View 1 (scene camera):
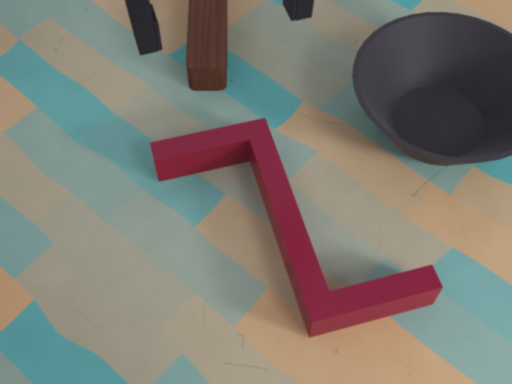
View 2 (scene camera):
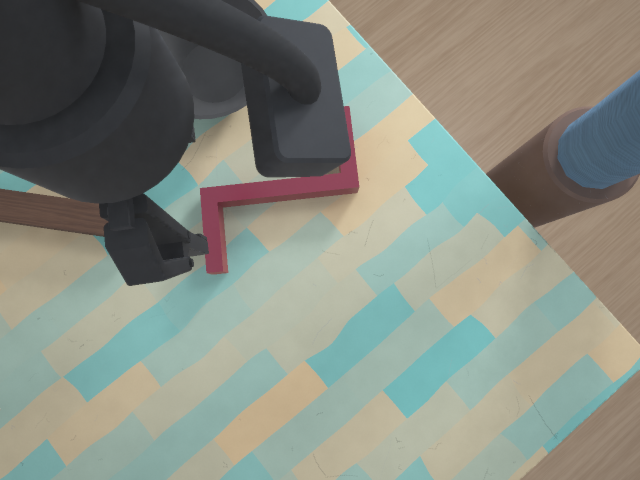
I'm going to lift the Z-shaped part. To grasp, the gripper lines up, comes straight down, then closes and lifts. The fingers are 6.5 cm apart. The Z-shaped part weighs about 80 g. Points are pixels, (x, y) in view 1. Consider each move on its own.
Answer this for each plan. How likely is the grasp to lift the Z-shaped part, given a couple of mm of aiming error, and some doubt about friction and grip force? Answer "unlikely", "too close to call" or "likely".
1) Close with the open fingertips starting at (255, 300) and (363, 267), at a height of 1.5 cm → likely
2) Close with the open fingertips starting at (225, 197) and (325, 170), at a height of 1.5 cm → likely
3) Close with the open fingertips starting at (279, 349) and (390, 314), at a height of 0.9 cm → unlikely
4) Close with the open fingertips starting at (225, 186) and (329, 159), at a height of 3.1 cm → unlikely
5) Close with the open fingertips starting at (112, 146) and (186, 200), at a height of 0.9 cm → unlikely
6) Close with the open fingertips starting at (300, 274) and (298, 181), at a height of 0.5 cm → unlikely
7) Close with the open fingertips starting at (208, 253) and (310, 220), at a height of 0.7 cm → likely
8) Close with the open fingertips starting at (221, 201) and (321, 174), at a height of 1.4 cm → likely
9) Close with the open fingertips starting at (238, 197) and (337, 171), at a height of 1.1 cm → likely
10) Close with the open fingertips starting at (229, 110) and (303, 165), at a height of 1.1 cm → unlikely
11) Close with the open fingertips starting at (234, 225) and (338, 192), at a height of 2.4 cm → too close to call
